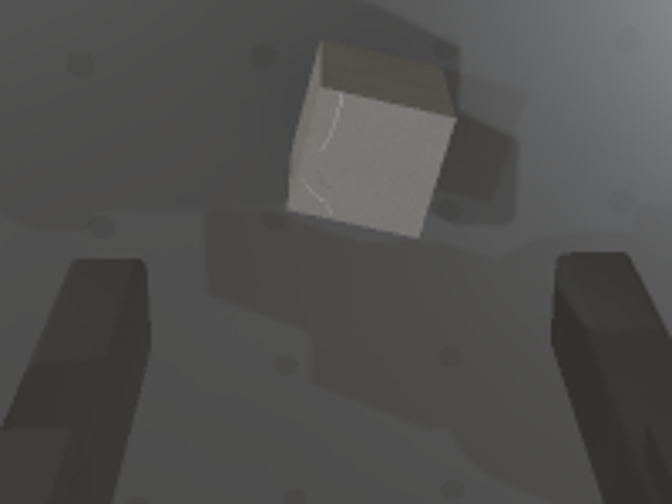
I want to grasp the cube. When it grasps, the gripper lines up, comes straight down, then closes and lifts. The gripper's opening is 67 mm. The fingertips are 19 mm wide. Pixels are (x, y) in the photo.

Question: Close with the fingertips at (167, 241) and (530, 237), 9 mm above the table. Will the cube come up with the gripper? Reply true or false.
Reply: false
